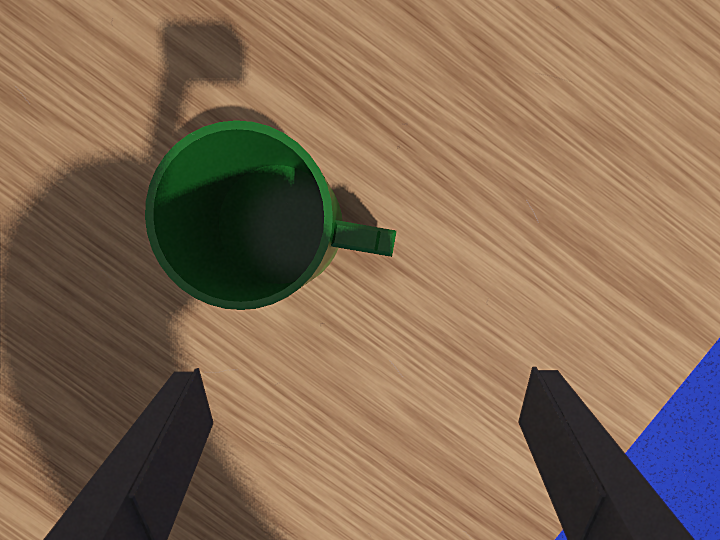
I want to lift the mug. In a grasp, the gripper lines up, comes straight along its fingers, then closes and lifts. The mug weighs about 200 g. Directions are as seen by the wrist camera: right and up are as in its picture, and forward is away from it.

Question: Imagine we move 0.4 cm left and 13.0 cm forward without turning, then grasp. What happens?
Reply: The fingers miss it, and close on air.

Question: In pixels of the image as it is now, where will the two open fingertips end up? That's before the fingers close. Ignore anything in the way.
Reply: (289, 321) and (420, 320)
